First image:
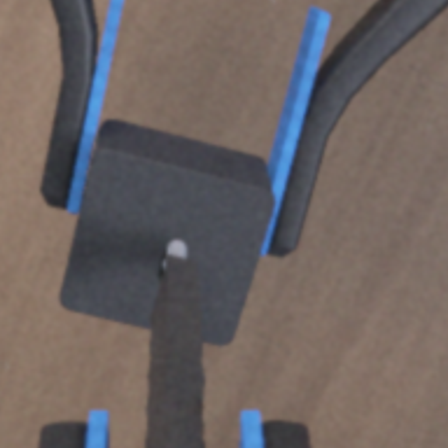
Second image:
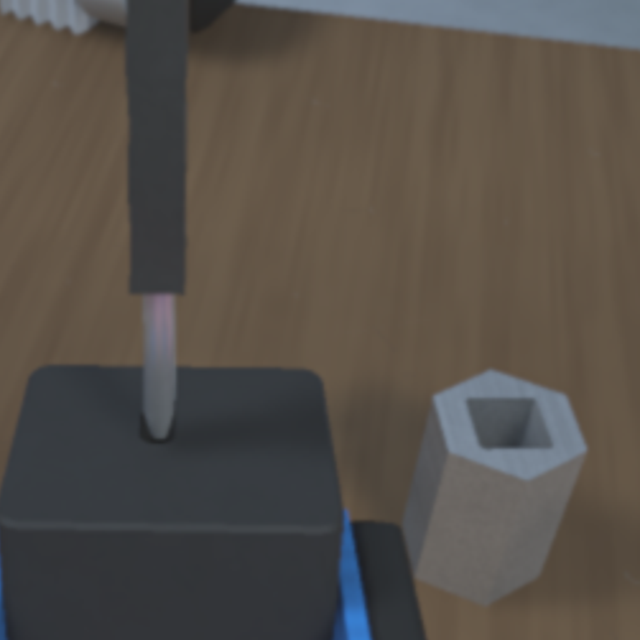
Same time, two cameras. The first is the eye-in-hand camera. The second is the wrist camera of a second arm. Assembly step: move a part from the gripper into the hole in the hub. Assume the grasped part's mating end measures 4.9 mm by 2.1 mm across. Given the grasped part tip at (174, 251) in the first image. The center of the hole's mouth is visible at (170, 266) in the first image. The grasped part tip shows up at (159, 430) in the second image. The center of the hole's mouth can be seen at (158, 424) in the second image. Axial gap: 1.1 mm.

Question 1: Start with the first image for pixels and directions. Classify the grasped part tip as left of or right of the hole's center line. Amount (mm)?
0 mm

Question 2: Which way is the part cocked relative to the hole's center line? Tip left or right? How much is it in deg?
0.0°

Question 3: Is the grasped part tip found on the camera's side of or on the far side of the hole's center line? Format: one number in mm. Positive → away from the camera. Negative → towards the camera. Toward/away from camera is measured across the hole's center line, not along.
-3

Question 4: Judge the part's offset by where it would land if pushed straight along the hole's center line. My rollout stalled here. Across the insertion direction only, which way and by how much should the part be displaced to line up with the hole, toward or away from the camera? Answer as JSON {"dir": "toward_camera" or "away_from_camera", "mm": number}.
{"dir": "away_from_camera", "mm": 3}

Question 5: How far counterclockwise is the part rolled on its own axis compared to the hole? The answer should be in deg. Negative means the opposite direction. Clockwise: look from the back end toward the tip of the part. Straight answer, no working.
0.0
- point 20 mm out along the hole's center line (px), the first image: (170, 328)
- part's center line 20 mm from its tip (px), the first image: (174, 312)
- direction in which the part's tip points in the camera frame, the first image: [0.00, -0.43, 0.90]
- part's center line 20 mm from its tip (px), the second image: (158, 176)
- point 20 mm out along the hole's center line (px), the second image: (156, 178)
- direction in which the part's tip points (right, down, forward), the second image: [0.00, 0.84, 0.54]
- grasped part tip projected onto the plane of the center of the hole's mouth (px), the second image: (159, 442)
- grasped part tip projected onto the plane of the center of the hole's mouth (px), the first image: (174, 248)
